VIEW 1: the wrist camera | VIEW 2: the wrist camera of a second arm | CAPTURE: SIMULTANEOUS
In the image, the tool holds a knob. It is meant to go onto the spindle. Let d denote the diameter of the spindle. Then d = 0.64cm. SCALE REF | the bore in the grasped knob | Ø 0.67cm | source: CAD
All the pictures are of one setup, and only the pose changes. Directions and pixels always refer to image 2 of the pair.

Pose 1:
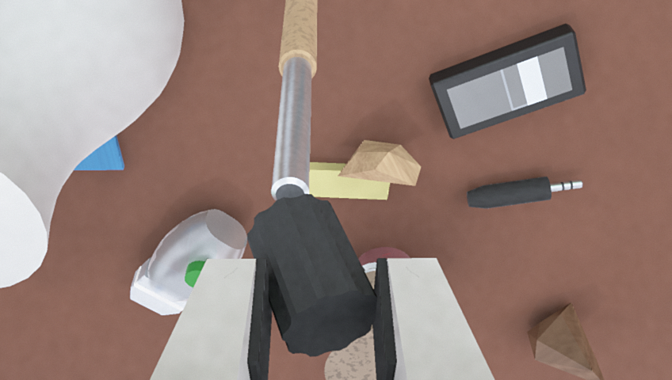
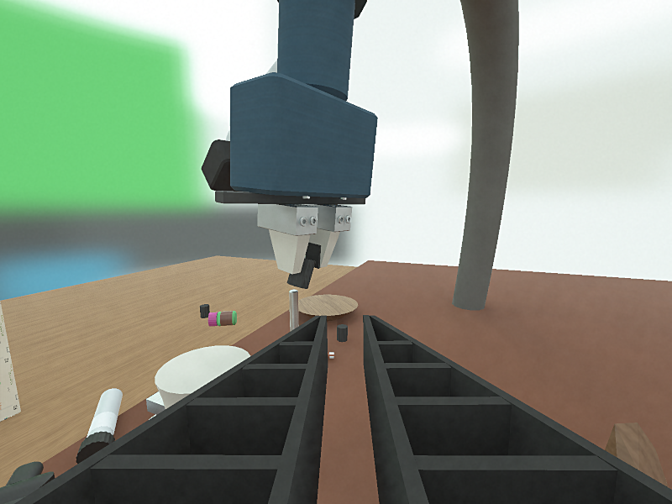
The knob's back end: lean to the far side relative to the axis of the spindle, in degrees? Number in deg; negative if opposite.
9

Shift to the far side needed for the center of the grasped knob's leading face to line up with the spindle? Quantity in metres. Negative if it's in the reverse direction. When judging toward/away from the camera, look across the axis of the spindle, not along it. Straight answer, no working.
0.0027

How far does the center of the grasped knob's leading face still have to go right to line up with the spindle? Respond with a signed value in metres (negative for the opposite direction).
-0.0027
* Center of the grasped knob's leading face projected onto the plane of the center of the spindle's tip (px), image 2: (297, 291)
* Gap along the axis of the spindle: 0.0040 m

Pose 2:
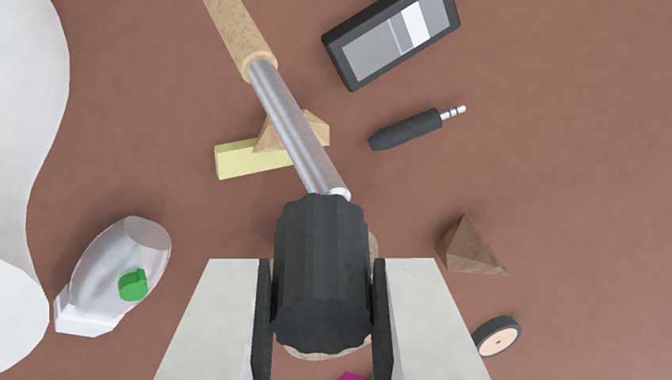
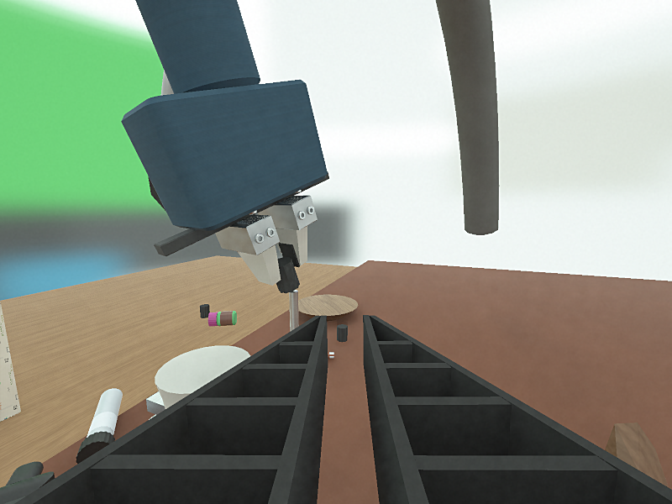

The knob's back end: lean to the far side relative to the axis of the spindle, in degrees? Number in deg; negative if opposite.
-14

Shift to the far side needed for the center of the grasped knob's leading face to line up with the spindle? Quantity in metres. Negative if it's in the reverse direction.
0.0026

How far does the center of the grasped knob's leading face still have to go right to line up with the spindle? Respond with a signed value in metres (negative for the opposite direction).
0.0028
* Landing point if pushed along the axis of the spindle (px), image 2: (289, 291)
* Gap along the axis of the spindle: 0.0033 m
